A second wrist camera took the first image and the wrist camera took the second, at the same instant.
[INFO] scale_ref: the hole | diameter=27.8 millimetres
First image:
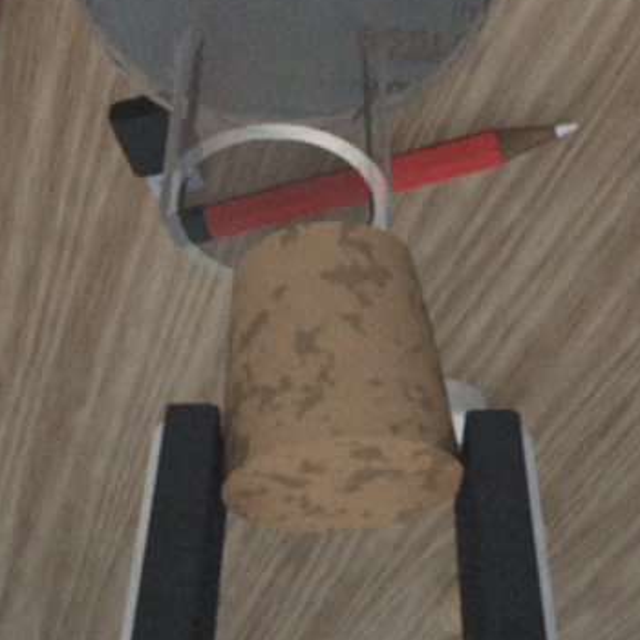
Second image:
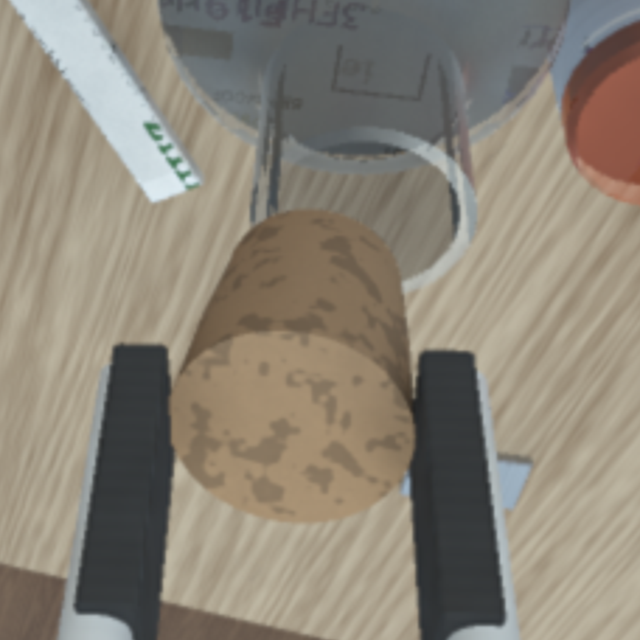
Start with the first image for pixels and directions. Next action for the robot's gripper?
Tilt the grasped object's rear end 4.3° left and 9.3° closer to the camera, pivoting on its leading end. Move the grasped object 6.6 mm left and 1.4 mm farther from the camera. Then push it straight in.
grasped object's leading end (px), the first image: (323, 272)
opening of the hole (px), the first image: (276, 211)
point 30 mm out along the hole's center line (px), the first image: (270, 384)
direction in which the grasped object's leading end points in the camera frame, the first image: [-0.07, -0.82, 0.57]
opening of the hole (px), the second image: (362, 218)
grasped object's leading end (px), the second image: (314, 283)
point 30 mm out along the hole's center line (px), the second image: (363, 375)
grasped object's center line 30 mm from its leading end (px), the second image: (289, 430)
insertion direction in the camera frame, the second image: [0.06, -0.62, 0.78]
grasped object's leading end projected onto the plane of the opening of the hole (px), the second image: (316, 222)
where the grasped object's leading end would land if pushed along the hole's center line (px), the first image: (323, 205)
